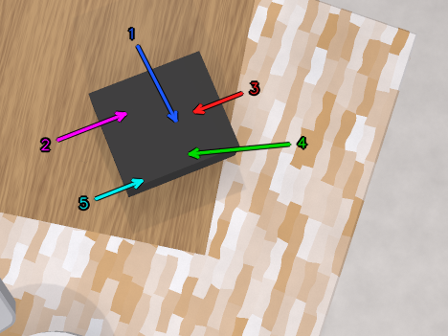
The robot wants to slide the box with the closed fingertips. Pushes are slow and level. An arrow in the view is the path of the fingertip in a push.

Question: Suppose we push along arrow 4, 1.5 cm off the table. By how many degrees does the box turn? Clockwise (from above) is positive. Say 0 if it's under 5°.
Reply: 24
